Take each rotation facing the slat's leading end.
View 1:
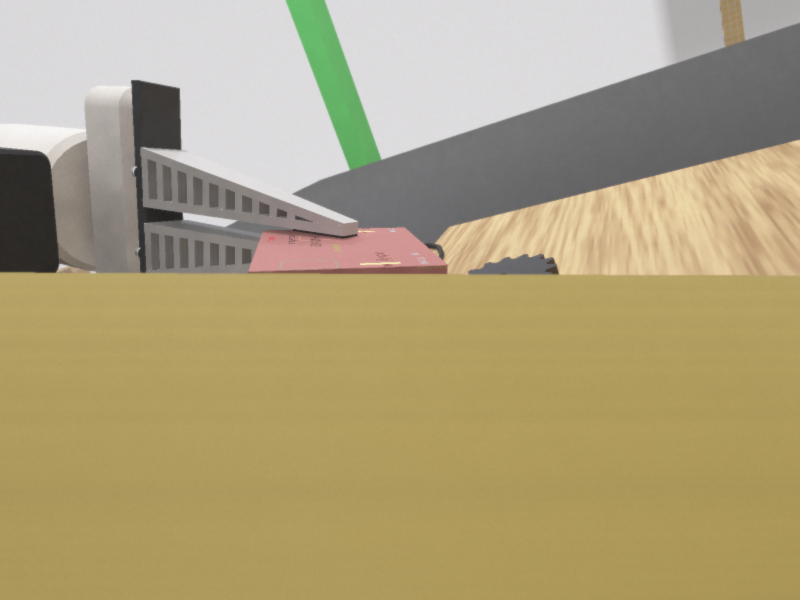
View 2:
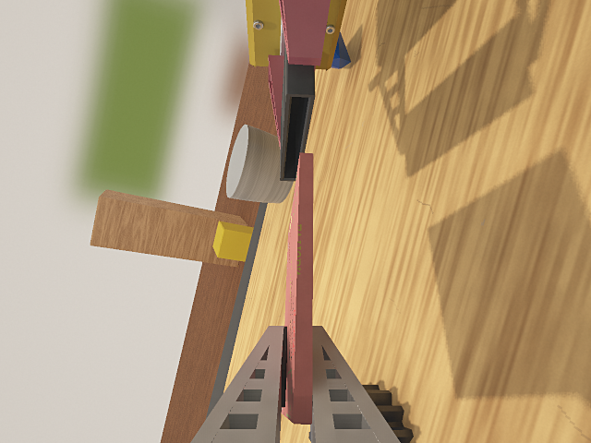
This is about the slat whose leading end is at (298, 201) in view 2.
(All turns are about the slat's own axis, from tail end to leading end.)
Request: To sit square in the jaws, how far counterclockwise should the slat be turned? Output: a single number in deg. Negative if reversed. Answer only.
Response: -4
